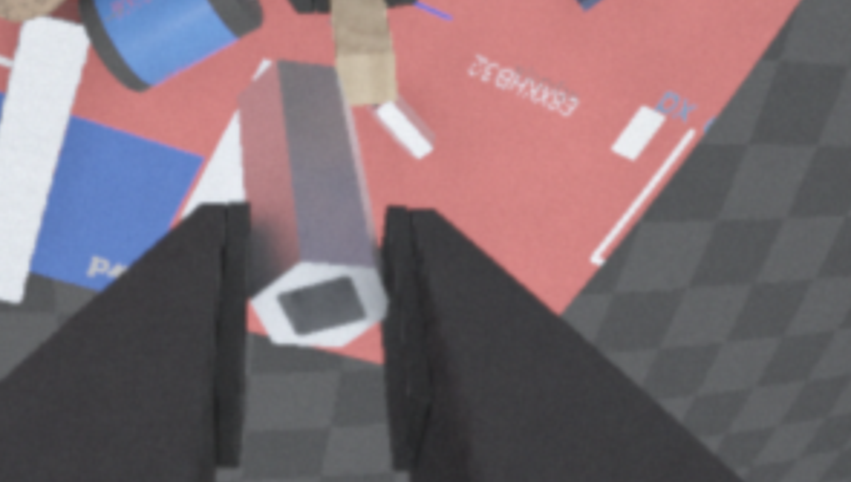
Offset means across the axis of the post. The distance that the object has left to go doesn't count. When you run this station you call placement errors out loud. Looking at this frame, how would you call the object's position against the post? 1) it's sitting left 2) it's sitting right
1
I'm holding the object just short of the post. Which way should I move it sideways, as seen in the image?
Right.
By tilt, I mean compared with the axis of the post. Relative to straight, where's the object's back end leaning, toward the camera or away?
It's leaning away from the camera.
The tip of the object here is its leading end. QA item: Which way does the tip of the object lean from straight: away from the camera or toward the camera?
The tip leans 6° toward the camera.
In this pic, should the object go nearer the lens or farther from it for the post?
Nearer
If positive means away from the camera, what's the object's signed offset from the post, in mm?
+1.5 mm
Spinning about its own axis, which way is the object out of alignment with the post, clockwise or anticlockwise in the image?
It's out anticlockwise.
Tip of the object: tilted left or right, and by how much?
Left by 4°
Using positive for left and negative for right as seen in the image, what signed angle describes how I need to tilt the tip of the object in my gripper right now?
-4°
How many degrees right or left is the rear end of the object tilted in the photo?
4° right.
